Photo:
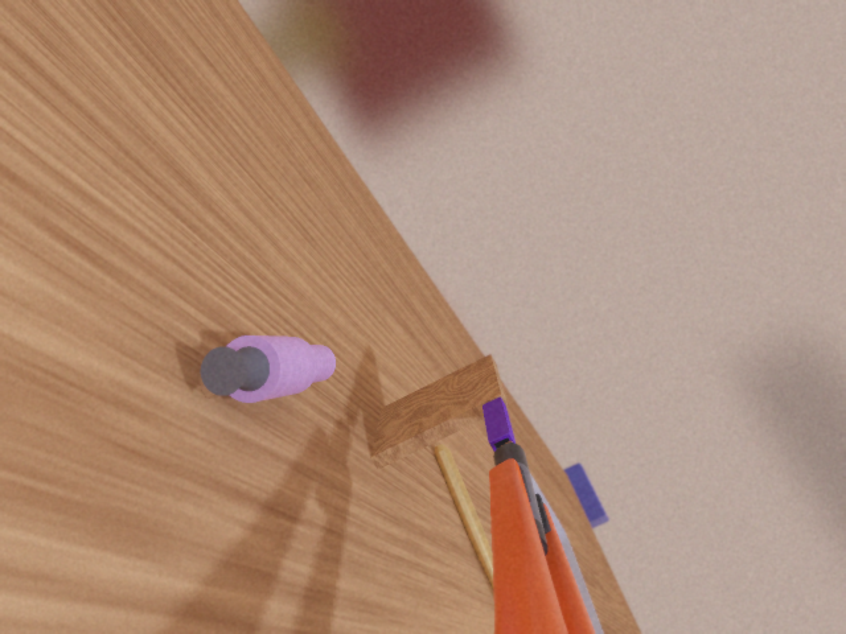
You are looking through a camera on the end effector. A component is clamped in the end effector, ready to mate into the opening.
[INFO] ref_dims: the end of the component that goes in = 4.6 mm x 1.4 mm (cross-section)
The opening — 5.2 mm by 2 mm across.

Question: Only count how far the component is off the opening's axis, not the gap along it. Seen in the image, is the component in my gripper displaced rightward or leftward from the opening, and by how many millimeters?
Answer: Rightward, 1.4 mm
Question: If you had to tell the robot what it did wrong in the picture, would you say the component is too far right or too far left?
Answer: I'd say it's too far right.
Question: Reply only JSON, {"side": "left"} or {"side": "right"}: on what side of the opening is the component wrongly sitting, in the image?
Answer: {"side": "right"}
